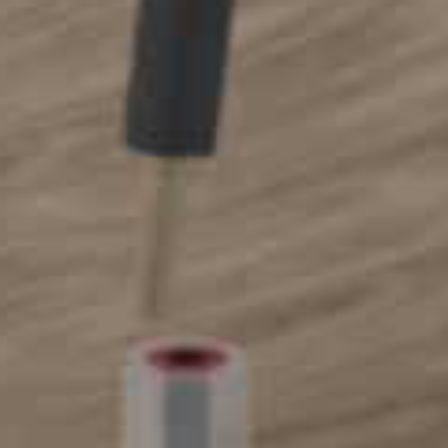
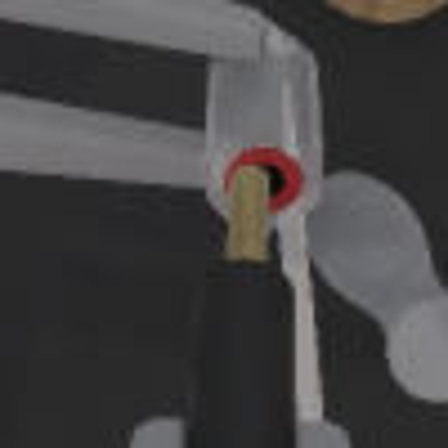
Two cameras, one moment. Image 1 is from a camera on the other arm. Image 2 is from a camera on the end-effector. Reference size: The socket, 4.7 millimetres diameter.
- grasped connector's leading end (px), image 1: [147, 316]
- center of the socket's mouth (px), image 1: [186, 358]
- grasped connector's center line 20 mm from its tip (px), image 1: [170, 126]
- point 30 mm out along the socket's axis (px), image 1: [186, 75]
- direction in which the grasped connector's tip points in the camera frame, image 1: [-0.12, 0.99, 0.12]
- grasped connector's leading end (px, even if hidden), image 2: [249, 175]
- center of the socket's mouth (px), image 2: [263, 181]
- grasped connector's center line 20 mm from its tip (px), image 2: [245, 308]
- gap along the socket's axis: 5.3 mm
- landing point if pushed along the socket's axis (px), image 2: [249, 148]
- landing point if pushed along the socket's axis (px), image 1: [148, 364]

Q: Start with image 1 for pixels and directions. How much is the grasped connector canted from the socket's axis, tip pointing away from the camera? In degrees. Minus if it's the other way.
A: +0.5

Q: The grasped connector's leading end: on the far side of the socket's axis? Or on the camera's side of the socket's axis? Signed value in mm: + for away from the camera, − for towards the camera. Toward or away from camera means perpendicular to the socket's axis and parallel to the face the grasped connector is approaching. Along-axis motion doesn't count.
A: -1.7

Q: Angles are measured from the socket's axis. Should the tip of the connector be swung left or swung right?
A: It should be swung right.

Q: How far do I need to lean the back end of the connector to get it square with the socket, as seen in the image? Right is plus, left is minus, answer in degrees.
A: -6.8°

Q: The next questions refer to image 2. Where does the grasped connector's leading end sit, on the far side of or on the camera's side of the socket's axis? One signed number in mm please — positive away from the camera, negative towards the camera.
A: -4.1
